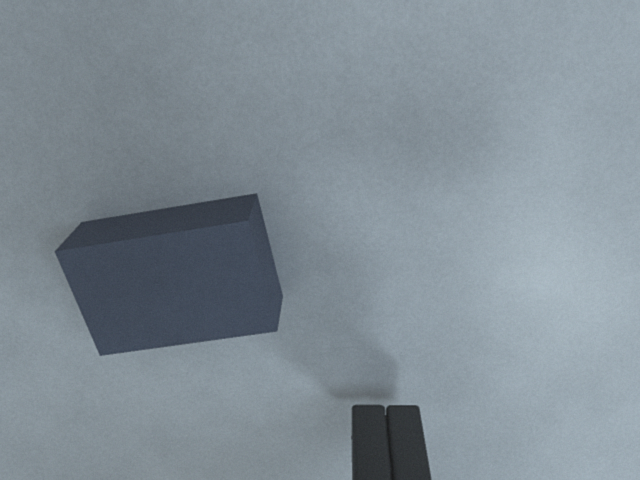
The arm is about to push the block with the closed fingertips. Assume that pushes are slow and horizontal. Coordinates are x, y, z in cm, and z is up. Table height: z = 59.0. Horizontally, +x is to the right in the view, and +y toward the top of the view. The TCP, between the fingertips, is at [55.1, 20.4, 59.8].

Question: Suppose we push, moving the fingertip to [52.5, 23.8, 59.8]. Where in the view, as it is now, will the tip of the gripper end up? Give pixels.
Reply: [261, 287]

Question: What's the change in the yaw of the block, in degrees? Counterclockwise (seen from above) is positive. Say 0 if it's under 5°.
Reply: 27
